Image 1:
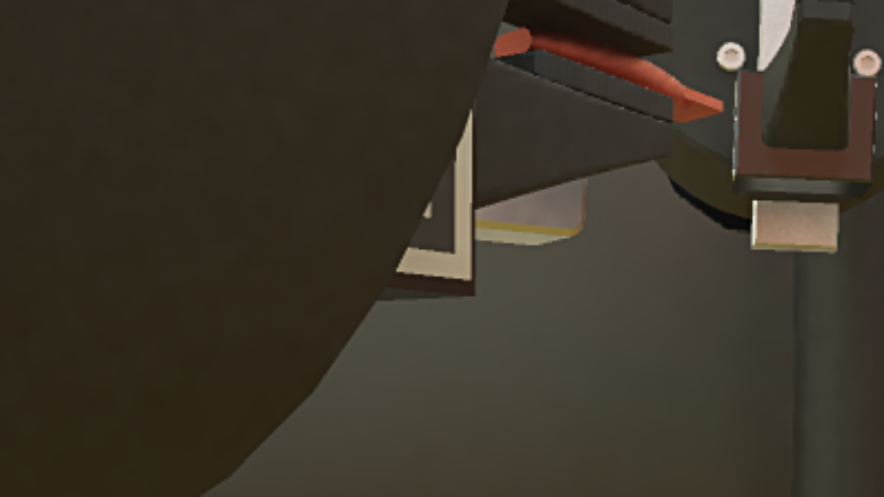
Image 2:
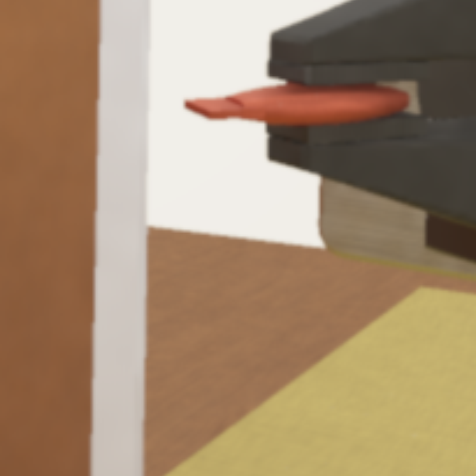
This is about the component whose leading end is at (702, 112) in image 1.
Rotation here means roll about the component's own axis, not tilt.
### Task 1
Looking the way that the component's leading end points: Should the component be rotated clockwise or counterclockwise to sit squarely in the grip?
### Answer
clockwise
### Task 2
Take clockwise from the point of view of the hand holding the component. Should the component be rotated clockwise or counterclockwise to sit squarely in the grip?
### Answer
clockwise
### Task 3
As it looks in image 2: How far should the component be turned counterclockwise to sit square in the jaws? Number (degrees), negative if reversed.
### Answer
7
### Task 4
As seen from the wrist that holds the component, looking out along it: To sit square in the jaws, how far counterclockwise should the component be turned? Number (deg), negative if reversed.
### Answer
-7
